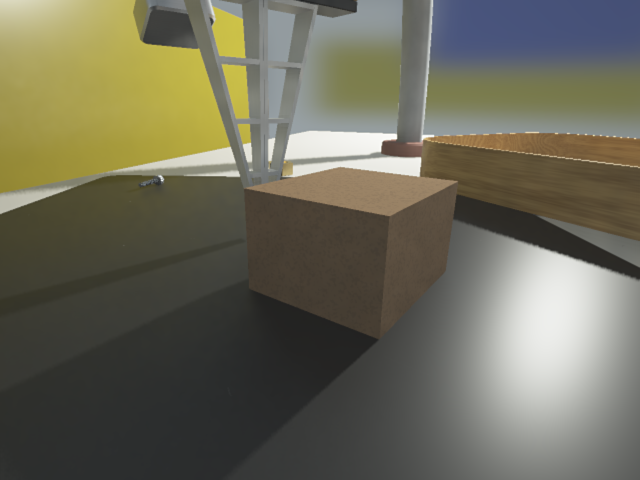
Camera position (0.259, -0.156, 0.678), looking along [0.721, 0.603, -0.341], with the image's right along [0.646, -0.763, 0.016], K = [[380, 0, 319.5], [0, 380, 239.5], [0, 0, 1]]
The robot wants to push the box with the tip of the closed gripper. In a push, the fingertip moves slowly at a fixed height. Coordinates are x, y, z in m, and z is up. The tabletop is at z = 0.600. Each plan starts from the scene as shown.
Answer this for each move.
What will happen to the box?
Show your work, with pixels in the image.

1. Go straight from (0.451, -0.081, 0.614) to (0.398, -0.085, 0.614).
Center of mass: (355, 234)
Path: (441, 231) to (401, 261)
Looking along the push, its line passes 0.022 m left of the center of mass.
Pushing on the left turns it clockwise.
Answer: It slides, and turns clockwise by about 35° (seen from above).

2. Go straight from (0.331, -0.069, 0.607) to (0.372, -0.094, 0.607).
Center of mass: (355, 234)
Path: (258, 325) to (385, 305)
Looking along the push, its line passes 0.037 m right of the center of mass.
Pushing on the right turns it counterclockwise.
Answer: It slides, and turns counterclockwise by about 30° (seen from above).
